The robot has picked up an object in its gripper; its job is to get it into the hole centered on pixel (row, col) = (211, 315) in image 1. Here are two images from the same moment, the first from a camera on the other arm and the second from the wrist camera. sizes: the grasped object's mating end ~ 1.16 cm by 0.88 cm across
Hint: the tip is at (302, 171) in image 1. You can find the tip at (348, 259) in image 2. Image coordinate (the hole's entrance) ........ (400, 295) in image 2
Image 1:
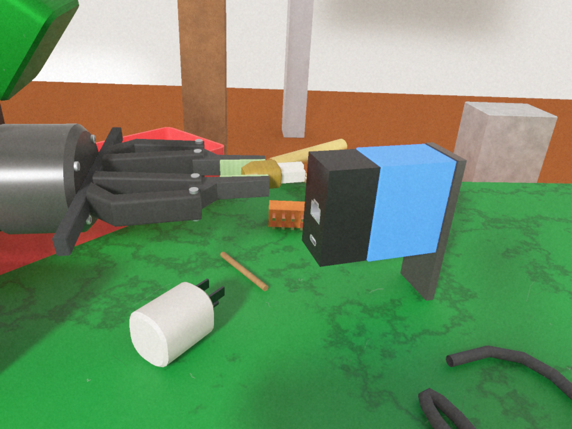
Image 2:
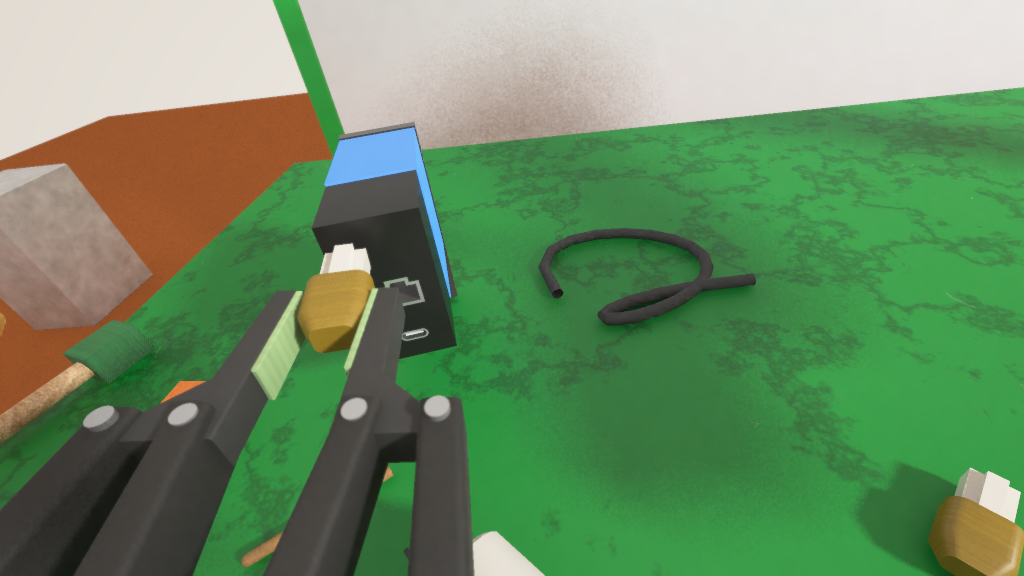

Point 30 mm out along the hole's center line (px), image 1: (266, 216)
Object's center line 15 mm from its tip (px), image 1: (277, 173)
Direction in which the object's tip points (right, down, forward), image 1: [0.95, -0.09, 0.29]
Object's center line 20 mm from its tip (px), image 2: (341, 300)
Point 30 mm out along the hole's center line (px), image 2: (400, 357)
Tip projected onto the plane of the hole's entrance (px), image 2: (350, 248)
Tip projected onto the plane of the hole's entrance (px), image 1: (312, 171)

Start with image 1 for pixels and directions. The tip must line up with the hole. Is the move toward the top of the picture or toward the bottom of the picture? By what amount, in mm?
23.9 mm down

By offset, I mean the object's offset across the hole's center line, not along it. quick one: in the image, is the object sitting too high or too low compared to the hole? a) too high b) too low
a

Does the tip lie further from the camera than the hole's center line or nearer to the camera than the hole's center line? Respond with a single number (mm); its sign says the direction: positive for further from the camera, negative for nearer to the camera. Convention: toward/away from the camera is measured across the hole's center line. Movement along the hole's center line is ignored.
-0.3

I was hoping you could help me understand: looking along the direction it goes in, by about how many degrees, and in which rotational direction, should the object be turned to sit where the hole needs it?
5° counterclockwise

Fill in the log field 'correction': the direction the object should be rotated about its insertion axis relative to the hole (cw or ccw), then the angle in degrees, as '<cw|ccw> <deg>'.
ccw 5

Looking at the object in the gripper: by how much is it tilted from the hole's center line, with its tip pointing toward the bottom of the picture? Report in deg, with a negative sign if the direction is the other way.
0

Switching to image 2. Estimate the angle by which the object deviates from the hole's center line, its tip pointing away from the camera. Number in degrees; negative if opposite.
0

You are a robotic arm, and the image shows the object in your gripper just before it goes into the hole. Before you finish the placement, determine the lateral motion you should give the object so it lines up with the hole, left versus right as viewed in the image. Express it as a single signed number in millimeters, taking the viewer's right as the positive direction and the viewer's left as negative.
+16.9 mm

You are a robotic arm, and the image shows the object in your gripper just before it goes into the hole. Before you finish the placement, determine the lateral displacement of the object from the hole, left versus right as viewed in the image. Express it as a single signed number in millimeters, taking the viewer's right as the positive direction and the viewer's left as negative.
-16.9 mm
